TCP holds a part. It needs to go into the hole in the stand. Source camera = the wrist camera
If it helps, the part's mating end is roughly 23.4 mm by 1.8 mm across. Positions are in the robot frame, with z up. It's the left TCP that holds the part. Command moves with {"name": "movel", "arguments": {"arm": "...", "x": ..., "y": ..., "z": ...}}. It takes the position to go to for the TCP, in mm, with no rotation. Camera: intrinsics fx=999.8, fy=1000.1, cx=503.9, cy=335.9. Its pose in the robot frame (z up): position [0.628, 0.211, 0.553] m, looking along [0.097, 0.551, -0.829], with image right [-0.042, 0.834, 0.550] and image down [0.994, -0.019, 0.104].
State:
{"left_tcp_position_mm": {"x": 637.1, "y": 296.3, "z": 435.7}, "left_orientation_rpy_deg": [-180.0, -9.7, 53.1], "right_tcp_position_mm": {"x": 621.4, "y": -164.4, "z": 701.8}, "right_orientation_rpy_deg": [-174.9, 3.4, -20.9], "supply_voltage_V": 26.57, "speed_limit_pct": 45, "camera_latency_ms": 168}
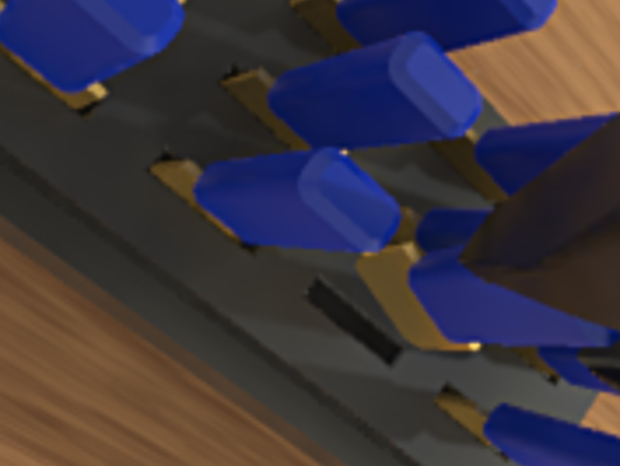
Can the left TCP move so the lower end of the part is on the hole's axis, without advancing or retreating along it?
{"name": "movel", "arguments": {"arm": "left", "x": 642.8, "y": 296.0, "z": 435.7}}
